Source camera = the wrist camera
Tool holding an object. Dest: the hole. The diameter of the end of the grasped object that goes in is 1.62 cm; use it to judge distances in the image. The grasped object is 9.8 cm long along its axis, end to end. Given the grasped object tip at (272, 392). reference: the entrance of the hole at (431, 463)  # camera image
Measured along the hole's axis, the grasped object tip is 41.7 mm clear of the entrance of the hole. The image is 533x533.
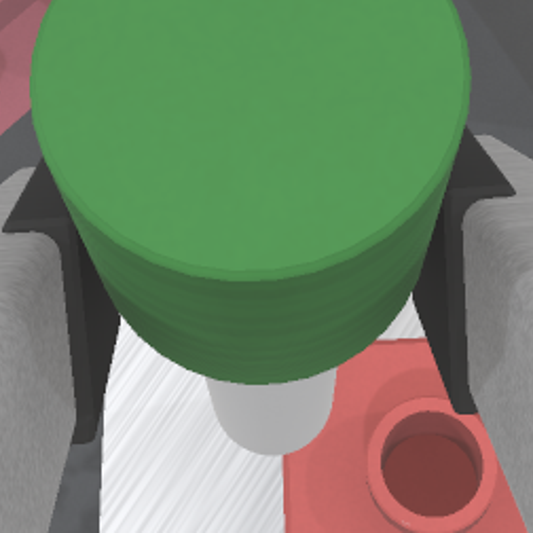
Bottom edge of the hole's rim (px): (435, 517)
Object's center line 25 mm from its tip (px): (269, 346)
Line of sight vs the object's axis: 12°
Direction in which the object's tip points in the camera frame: [0.02, 0.48, 0.88]
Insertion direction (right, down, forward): [0.10, 0.48, 0.87]
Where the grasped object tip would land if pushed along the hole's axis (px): (296, 448)
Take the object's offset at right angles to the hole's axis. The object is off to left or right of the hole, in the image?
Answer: Left
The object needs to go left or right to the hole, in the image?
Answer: Right
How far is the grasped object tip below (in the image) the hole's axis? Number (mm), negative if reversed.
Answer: -2.6
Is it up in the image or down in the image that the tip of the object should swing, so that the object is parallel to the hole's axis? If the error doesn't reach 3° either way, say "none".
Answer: none
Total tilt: 5°
